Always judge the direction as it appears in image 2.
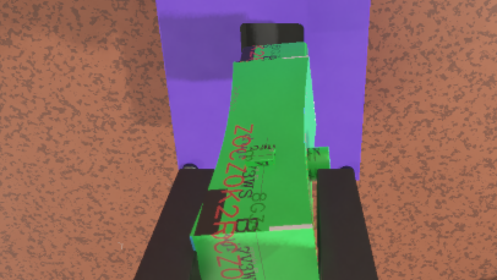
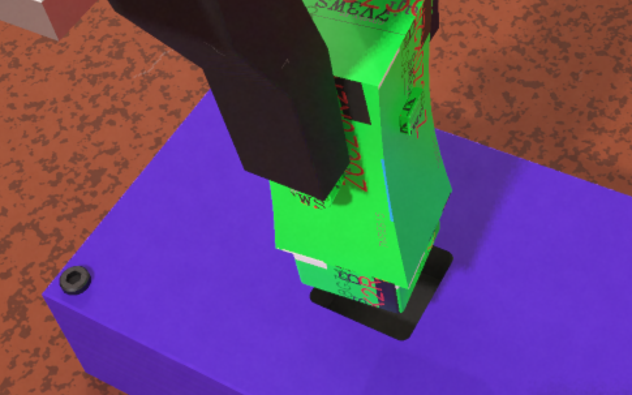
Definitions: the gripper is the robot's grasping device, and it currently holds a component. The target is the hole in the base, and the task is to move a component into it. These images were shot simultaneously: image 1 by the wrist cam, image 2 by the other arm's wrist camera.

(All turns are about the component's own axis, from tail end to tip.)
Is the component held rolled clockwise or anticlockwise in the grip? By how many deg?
Anticlockwise, 6°
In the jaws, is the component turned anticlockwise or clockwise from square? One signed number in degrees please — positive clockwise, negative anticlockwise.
-6
